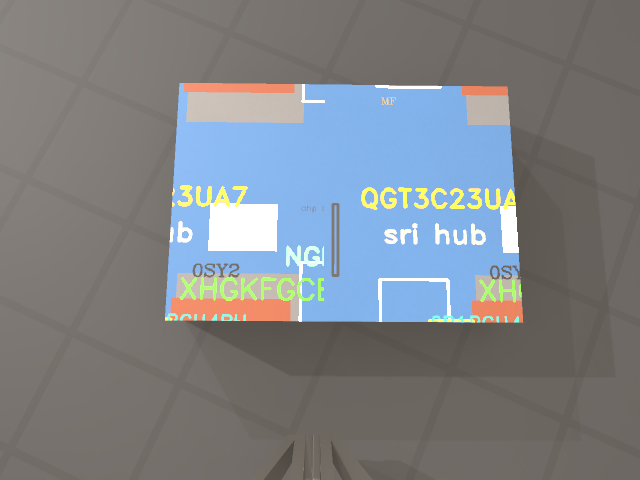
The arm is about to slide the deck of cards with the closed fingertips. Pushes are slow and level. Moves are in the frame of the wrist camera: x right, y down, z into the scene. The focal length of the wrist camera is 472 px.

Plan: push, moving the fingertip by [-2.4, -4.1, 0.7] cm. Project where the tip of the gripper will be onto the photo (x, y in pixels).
[218, 269]

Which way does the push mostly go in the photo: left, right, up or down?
up

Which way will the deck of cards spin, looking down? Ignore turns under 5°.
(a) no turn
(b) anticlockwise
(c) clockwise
c
